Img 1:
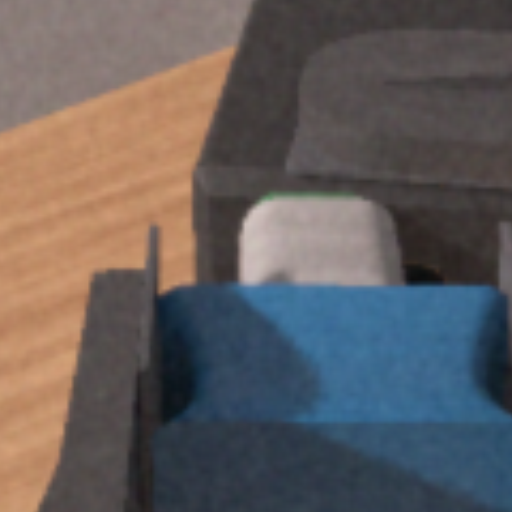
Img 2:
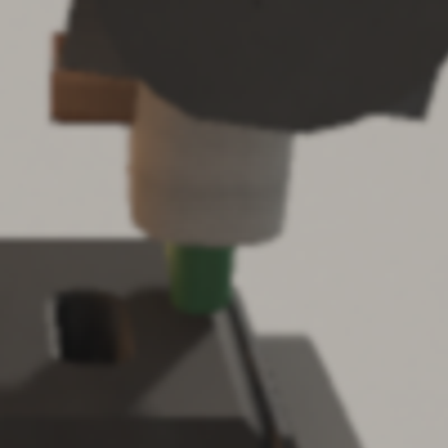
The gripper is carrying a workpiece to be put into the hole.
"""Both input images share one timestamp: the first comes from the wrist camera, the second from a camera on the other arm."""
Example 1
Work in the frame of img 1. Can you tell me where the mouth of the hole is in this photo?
(382, 287)

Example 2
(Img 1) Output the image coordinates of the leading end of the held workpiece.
(313, 214)

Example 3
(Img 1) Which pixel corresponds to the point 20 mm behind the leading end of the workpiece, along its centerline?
(326, 337)

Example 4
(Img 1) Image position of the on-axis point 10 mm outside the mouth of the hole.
(373, 349)

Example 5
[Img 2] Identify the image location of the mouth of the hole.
(89, 325)

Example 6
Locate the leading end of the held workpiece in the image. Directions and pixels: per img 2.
(196, 273)

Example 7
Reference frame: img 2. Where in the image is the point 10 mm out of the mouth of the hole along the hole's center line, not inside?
(92, 193)

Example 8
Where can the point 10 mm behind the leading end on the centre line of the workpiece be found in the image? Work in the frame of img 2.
(207, 155)

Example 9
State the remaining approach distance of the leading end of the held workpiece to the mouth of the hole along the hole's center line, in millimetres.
1 mm

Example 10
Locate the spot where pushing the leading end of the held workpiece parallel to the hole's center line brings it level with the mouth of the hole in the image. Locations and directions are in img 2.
(196, 289)

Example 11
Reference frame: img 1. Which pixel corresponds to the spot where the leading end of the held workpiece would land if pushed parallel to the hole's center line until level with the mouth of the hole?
(315, 207)

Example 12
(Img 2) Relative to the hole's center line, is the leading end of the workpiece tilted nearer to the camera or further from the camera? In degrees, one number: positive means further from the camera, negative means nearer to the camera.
+9

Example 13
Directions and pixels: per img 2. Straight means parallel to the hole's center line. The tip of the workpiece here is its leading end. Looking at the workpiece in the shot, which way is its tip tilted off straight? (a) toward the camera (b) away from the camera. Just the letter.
b

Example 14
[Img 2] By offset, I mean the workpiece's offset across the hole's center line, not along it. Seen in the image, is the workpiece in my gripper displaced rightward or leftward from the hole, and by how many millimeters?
Rightward, 8 mm

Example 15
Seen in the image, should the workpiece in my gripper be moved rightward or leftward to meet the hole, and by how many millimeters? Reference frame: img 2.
Leftward, 8 mm

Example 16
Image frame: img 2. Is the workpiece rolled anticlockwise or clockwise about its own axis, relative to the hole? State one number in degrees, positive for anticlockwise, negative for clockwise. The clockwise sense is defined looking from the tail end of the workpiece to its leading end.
-2

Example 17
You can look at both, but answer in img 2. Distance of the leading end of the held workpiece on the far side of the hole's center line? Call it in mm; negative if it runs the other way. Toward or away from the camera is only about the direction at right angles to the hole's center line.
+7

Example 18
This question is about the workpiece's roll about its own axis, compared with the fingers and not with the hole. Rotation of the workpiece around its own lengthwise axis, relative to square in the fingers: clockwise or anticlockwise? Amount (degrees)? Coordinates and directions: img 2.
clockwise, 1°

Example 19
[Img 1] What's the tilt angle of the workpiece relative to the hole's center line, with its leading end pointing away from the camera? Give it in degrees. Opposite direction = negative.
+2
